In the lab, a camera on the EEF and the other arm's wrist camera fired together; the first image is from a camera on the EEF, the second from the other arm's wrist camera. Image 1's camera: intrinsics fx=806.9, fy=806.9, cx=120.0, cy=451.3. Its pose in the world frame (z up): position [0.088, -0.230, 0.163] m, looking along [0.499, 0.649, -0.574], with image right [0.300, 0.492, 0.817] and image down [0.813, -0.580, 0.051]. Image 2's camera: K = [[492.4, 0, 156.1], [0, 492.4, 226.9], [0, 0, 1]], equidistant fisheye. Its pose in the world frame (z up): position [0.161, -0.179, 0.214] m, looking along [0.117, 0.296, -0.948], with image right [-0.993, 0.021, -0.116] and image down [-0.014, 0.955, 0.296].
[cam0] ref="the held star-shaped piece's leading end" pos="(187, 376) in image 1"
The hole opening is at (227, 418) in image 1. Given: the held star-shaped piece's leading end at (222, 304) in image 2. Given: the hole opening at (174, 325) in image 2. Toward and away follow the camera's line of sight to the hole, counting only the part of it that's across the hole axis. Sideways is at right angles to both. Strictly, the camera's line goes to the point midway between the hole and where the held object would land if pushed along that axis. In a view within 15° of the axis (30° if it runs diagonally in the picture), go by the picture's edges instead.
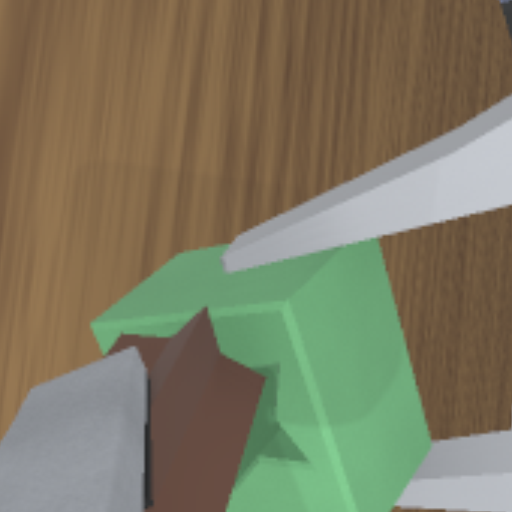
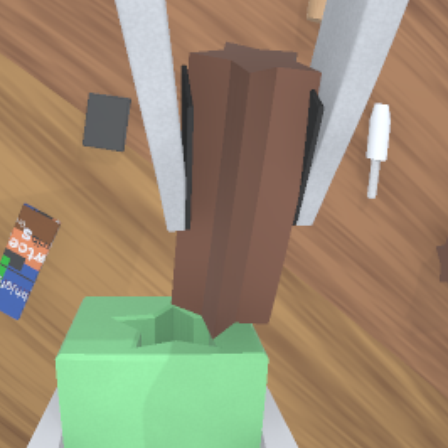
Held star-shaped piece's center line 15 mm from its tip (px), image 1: (169, 411)
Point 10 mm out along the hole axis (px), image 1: (201, 446)
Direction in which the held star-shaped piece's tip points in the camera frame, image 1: [0.27, -0.49, 0.82]
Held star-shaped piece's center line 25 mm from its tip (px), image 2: (233, 233)
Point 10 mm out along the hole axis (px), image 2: (175, 293)
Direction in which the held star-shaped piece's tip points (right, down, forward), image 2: [-0.04, 0.83, 0.55]
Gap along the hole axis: 6.5 mm
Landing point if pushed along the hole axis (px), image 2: (221, 324)
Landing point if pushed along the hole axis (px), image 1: (204, 359)

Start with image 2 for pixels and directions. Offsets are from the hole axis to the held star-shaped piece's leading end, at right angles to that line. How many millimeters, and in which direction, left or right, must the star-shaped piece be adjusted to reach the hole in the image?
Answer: 13.8 mm, left

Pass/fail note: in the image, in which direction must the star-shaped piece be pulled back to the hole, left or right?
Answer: Left

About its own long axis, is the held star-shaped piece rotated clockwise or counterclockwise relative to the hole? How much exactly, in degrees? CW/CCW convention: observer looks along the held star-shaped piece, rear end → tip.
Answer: 21° counterclockwise

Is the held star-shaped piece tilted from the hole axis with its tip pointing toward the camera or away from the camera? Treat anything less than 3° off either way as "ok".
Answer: Away

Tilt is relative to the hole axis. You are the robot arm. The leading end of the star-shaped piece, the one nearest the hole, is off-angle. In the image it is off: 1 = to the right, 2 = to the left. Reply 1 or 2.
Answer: 2

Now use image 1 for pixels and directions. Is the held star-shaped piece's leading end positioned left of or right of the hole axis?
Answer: Left

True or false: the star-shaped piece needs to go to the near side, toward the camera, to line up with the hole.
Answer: False
